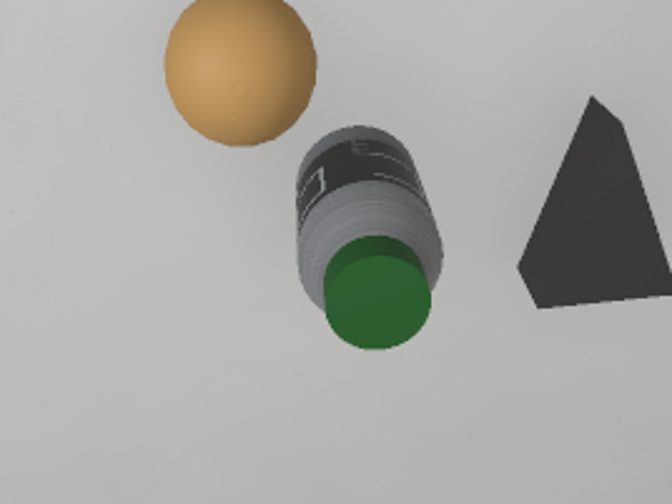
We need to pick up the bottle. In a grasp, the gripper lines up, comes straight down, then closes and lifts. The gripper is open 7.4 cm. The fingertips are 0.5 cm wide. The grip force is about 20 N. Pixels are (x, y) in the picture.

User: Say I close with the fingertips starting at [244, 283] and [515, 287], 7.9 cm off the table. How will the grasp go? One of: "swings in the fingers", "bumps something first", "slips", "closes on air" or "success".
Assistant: success
